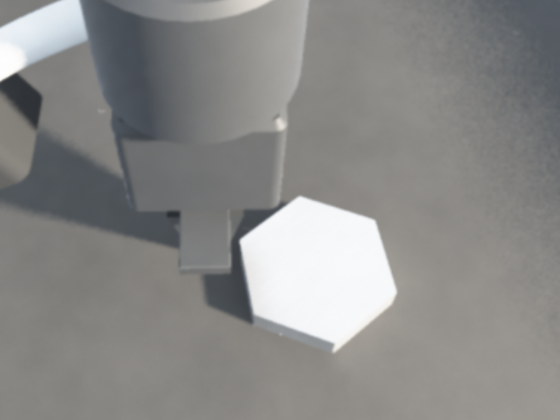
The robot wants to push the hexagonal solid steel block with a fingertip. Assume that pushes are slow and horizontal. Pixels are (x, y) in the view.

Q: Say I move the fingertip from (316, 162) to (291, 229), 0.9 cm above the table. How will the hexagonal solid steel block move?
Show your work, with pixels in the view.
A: In the view, it goes mostly down.
The center of mass is at (315, 271).
The push's line passes left of the center of mass.
Pushing down, left of the center of mass, turns it counterclockwise.
Answer: It slides, and turns counterclockwise by about 20° (seen from above).
